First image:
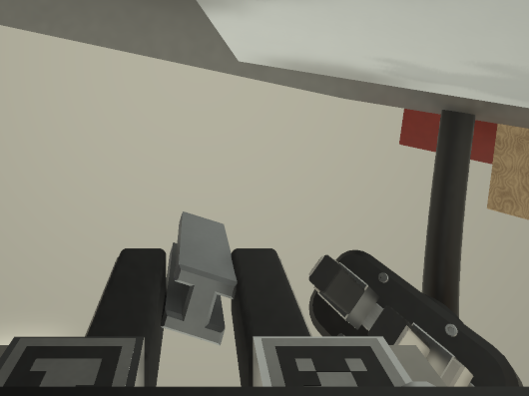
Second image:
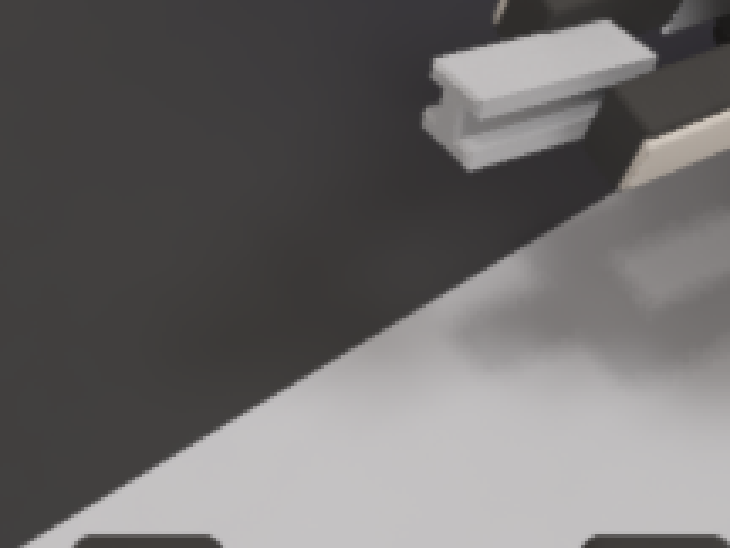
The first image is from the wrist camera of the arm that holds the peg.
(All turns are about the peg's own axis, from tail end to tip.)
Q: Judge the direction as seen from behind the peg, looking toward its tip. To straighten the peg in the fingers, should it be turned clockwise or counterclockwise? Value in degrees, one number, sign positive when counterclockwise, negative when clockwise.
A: +17
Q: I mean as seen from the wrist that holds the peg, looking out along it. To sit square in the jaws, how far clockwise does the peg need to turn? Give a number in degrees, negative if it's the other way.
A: -17
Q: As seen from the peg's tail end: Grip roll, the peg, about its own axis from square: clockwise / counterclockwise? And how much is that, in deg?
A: 17 degrees clockwise
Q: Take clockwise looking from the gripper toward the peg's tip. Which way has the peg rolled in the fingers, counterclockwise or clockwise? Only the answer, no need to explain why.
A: Clockwise
